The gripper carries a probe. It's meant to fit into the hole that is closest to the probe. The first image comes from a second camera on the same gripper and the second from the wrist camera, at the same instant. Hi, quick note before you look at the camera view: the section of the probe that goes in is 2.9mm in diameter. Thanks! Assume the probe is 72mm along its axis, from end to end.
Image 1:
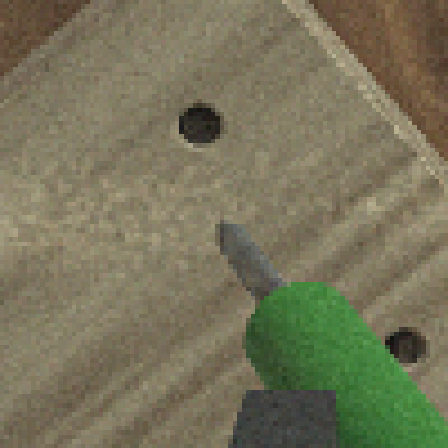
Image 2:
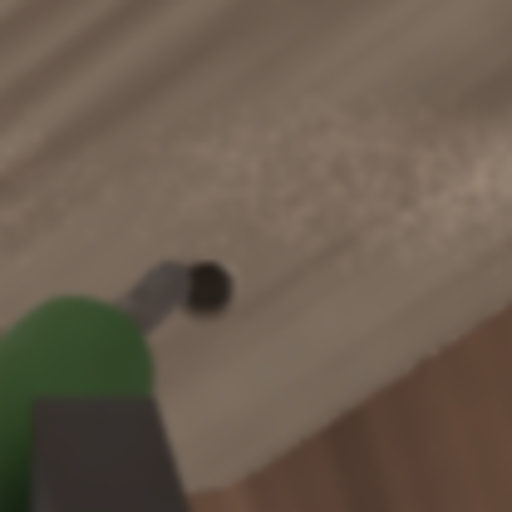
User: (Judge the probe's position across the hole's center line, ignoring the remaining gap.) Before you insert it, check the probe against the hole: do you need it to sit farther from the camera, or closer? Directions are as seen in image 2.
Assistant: Farther
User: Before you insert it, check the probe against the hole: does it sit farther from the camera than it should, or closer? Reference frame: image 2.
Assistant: Closer
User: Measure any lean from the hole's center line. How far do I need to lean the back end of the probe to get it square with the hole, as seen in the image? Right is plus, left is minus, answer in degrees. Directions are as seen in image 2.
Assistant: 13°
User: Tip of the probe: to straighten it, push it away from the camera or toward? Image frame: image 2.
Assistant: Toward
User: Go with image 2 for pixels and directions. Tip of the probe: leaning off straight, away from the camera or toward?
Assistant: Away
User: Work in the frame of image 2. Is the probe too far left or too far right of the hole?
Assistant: left
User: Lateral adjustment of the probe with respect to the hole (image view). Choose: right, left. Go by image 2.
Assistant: Right
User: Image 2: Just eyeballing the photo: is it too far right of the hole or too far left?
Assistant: It's too far left.
